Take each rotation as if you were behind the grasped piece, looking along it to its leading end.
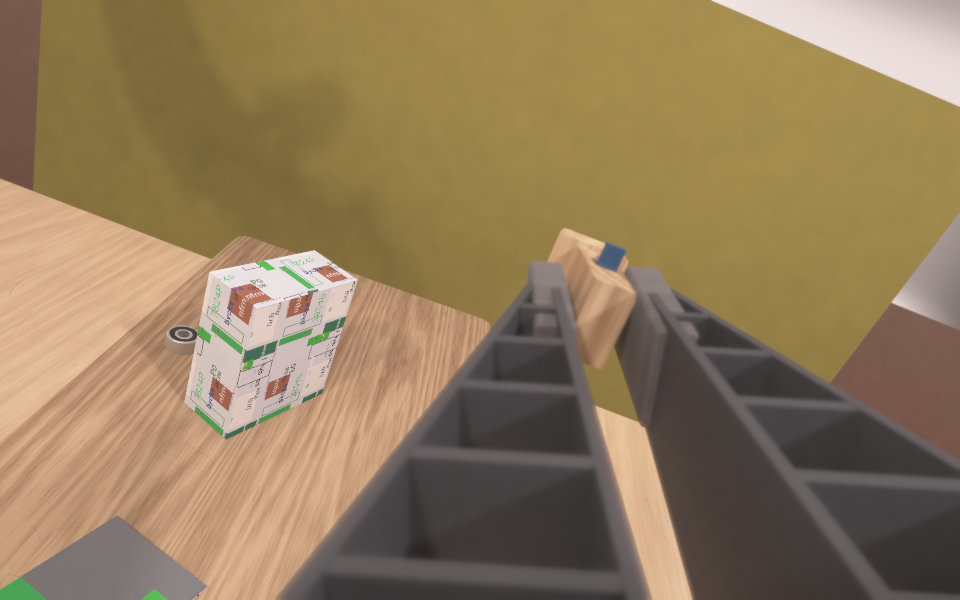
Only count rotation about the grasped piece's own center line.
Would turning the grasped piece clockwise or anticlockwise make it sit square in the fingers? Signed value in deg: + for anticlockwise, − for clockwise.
18.1
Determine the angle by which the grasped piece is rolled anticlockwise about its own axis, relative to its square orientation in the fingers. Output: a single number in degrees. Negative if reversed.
-18.1
